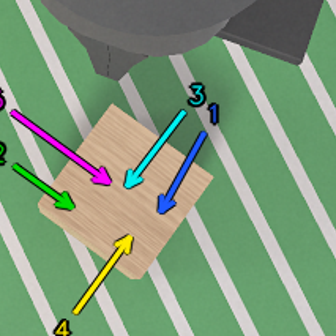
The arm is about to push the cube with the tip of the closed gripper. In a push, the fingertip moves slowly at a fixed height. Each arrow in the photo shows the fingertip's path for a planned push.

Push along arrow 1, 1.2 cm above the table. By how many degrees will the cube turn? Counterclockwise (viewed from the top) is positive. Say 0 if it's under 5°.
-34
